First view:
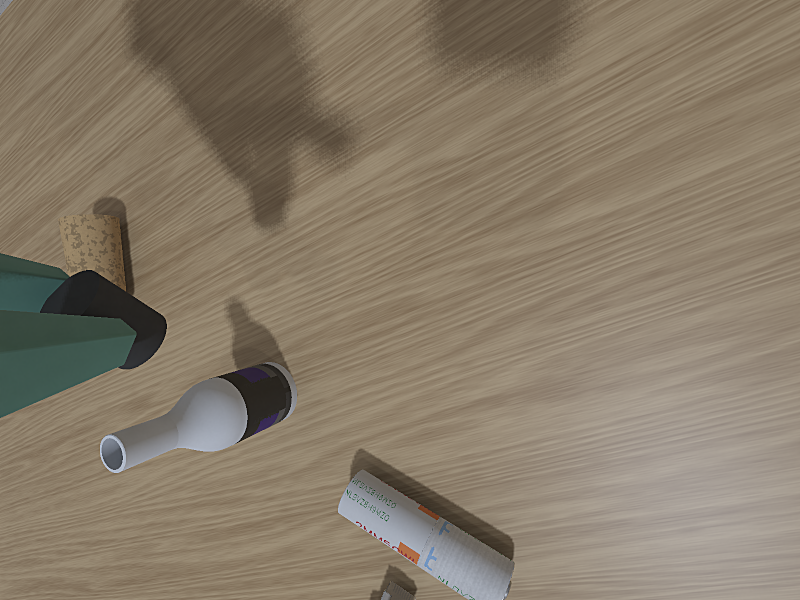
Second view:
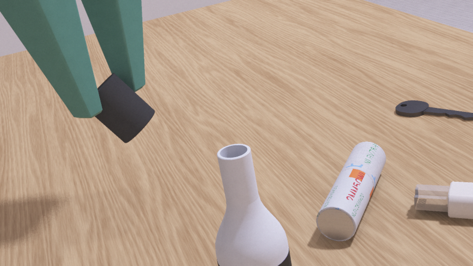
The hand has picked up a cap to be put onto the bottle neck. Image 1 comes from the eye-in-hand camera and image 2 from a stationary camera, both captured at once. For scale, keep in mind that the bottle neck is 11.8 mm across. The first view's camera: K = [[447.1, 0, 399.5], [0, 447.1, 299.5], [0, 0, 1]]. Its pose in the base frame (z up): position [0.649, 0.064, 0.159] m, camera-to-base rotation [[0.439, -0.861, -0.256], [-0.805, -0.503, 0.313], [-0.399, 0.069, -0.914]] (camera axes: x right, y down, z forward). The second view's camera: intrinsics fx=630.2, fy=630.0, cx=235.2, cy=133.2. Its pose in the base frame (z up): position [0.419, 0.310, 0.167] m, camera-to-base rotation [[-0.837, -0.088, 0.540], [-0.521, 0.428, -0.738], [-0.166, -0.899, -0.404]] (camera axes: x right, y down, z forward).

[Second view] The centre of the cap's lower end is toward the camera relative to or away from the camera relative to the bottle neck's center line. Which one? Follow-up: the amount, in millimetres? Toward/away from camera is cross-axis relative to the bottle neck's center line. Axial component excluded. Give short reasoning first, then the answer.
The second view: leading end at (140, 127), bottle neck at (233, 151)
The first view: leading end at (141, 340), bottle neck at (112, 454)
Let g be the gap along the axis, d the offset away from the second view's camera, and s the offset to the right in the second view
s ≈ -31.0 mm
In the second view it looks 15.6 mm out along the axis: 0.9 g + 0.43 d + 0.03 s = 15.6
In the first view it looks -13.4 mm out along the axis: 0.86 g - 0.5 d + 0.09 s = -13.4
Solving: g = 4.5 mm, d = 29.0 mm
Answer: 29.0 mm away

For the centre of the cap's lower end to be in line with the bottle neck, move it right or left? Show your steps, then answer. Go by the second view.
Leading end at (140, 127), bottle neck at (233, 151)
Gap along the axis ≈ 4.8 mm
Pushed straight on, it lands at (143, 138)
Its miss has a component of 85.4 px left
Scale that way ≈ 2.75 px/mm
Offset = 85.4 / 2.75 = 31.1 mm
Answer: Right

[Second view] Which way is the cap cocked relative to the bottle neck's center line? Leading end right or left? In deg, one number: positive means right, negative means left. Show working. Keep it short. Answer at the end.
Leading end at (140, 127)
20 mm back along its center line: (100, 91)
If it were straight, that would be at (127, 77)
The difference has a component of 30.5 px left
At about 2.73 px/mm, that's 30.5 / 2.73 = 11.2 mm
Its back end leans asin(11.2 / 20) = 34° that way, so its leading end points right
Answer: 34

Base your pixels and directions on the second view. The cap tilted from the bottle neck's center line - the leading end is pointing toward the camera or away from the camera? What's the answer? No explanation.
Toward

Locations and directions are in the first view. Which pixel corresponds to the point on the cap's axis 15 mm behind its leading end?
(91, 313)

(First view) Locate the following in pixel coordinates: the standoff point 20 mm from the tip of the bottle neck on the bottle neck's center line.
(36, 483)

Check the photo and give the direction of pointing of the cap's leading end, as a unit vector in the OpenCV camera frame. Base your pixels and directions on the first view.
[0.33, 0.51, 0.79]

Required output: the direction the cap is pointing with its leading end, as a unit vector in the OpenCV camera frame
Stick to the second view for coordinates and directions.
[0.70, 0.66, 0.27]

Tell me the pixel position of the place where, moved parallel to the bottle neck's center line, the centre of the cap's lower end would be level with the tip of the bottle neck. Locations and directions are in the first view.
(157, 338)

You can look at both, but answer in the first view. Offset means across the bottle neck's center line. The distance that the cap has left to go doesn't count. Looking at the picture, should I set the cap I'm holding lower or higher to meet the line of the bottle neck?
lower

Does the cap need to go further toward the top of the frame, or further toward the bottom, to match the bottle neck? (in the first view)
Further toward the bottom
